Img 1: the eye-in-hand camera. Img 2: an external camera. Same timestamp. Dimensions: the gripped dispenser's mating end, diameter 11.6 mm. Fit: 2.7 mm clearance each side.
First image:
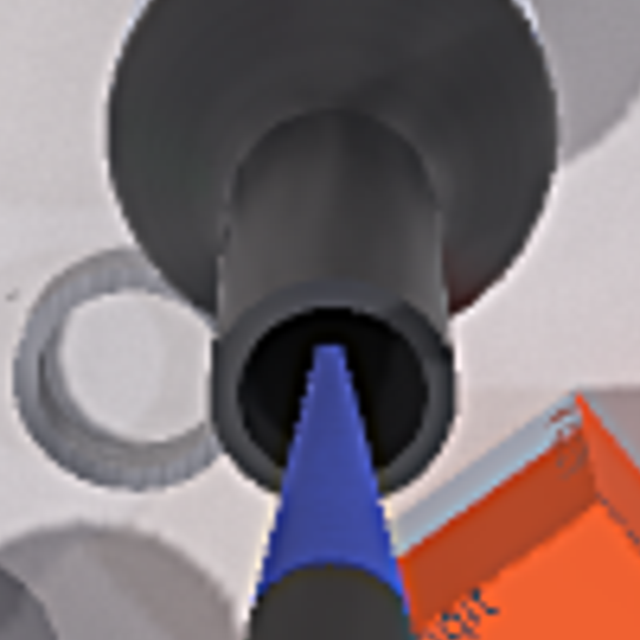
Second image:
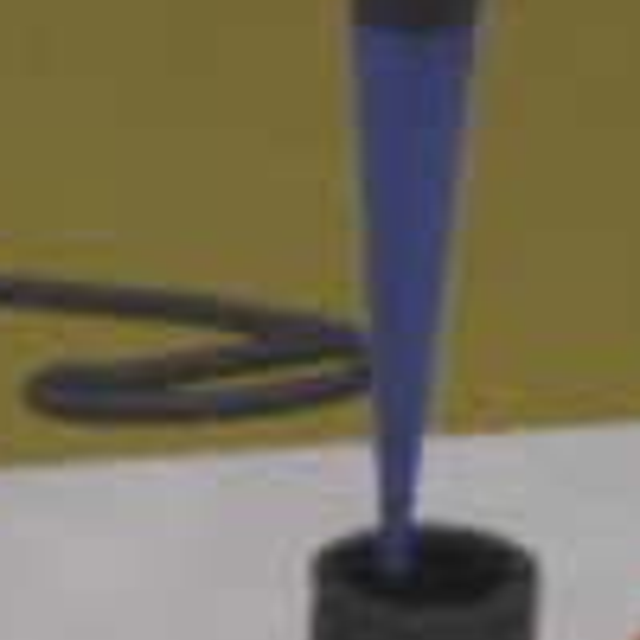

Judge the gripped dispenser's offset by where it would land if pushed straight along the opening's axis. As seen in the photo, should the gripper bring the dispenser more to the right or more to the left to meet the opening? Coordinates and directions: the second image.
It should bring it more to the right.
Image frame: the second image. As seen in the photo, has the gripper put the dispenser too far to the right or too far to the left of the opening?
It has put it too far to the left.
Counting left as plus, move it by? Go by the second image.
-3 mm
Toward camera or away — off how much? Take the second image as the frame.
3 mm toward the camera.
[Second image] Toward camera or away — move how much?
3 mm away from the camera.
